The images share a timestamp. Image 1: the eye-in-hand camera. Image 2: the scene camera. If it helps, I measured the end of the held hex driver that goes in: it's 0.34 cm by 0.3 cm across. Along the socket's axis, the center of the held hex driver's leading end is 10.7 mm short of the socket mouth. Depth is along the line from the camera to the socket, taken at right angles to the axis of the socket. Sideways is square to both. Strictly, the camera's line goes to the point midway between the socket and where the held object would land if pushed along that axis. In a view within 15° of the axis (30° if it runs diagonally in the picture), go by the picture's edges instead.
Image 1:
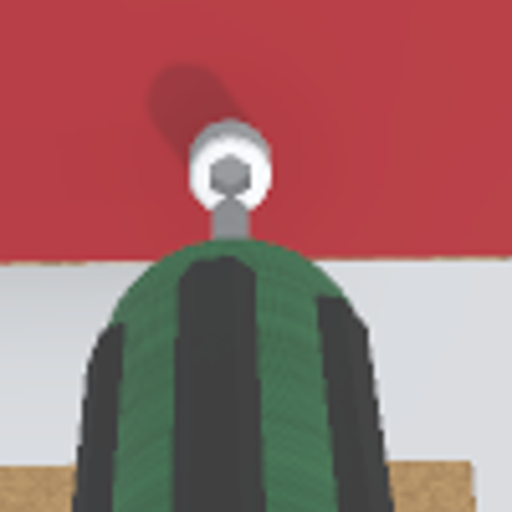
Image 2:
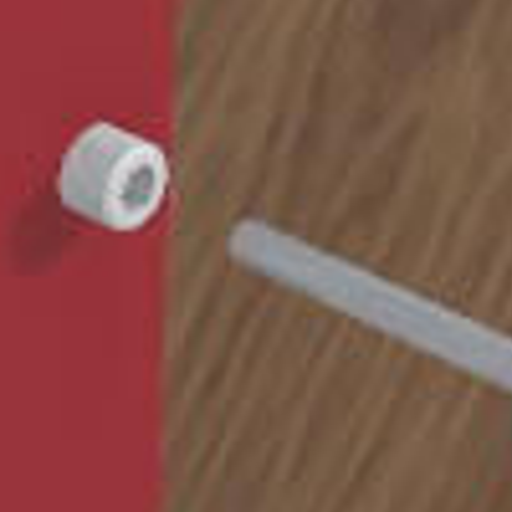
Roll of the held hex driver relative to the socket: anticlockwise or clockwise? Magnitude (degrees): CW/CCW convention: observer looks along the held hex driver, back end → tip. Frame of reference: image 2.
Can't tell exactly from this view: probably between 17° clockwise and 15° anticlockwise. A closer look or another angle would help.
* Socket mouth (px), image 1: [229, 176]
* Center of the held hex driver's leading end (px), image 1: [230, 214]
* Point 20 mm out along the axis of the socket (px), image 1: [230, 249]
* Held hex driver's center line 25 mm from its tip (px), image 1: [232, 316]
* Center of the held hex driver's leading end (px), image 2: [240, 238]
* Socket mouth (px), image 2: [138, 189]
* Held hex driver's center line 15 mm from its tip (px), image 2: [390, 308]
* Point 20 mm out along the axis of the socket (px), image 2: [332, 281]
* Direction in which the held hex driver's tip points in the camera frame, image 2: [-0.75, -0.26, 0.61]
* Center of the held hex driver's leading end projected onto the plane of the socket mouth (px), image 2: [138, 189]
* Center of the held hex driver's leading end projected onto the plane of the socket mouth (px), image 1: [229, 176]
